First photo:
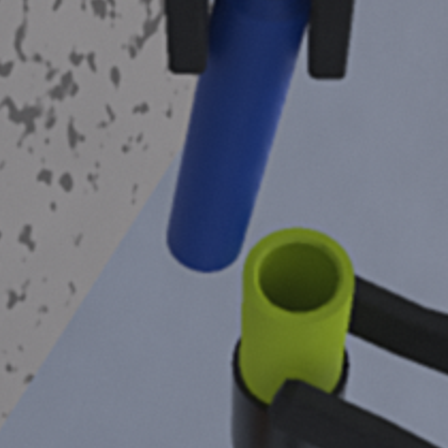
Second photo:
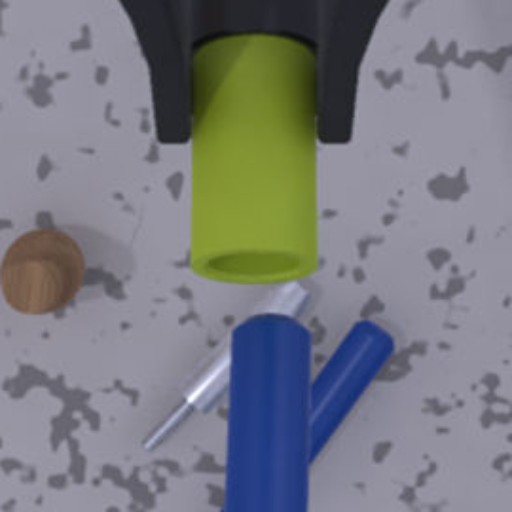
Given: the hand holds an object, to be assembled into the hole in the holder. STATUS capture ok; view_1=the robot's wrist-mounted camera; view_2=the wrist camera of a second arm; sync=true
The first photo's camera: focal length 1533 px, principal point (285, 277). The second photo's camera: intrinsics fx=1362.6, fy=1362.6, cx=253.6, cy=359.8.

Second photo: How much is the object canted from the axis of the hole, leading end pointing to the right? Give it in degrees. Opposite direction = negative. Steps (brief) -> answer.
Leading end at (271, 323)
20 mm back along its center line: (268, 449)
If it were straight, that would be at (272, 453)
The difference has a component of 4.4 px to the left
At about 6.76 px/mm, that's 4.4 / 6.76 = 0.7 mm
Its back end leans asin(0.7 / 20) = 2° that way, so its leading end points to the right
Answer: 2
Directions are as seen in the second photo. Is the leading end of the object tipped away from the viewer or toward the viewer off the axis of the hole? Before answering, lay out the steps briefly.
Leading end at (271, 323)
20 mm back along its center line: (268, 449)
If it were straight, that would be at (272, 453)
The difference has a component of 2.6 px toward the viewer
At about 1.01 px/mm, that's 2.6 / 1.01 = 2.6 mm
Its back end leans asin(2.6 / 20) = 7° that way, so its leading end points away from the viewer
Answer: Away
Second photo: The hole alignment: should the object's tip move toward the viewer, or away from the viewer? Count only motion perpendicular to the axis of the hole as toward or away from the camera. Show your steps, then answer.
The second photo: leading end at (271, 323), hole at (254, 267)
The first photo: leading end at (203, 245), hole at (298, 275)
Let g be the gap along the axis, d the offset away from the second photo's camera, and s the offset to the right in the second photo
s ≈ 2.6 mm
In the second photo it looks 8.4 mm out along the axis: 0.96 g + 0.28 d = 8.4
In the first photo it looks -15.5 mm across the axis (right is positive): -0.97 d - 0.26 s = -15.5
Solving: g = 4.3 mm, d = 15.3 mm
Answer: Toward
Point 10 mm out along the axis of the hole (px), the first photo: (301, 242)
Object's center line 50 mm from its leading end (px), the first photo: (250, 54)
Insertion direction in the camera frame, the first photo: [-0.04, 0.50, 0.87]
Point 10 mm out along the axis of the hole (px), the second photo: (254, 336)
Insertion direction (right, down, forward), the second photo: [0.00, -0.98, 0.21]
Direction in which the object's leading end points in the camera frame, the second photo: [0.03, -0.94, 0.34]
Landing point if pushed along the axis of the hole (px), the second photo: (271, 295)
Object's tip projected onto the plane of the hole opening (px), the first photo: (203, 259)
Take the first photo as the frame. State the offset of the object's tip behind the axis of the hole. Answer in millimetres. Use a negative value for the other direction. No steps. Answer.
2.4
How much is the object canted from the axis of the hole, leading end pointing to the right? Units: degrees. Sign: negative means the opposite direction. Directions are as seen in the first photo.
-8
